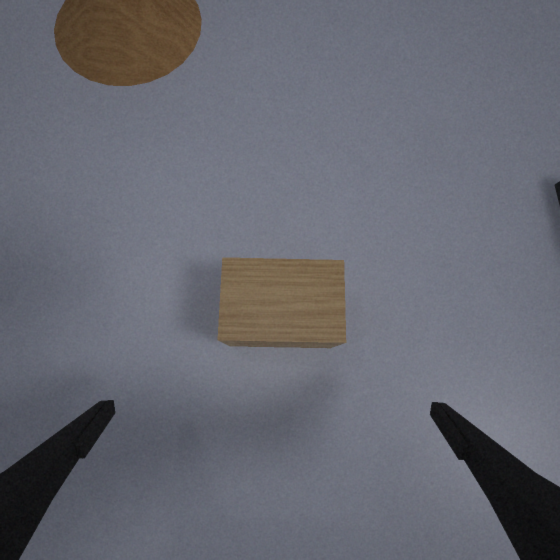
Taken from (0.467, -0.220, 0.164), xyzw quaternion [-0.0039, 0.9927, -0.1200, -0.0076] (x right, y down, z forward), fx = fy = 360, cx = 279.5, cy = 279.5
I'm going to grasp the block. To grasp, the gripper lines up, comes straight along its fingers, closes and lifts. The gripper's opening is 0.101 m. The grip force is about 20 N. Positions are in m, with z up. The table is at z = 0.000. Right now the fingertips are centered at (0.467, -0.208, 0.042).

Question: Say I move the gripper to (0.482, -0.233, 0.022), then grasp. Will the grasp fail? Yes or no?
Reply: Yes
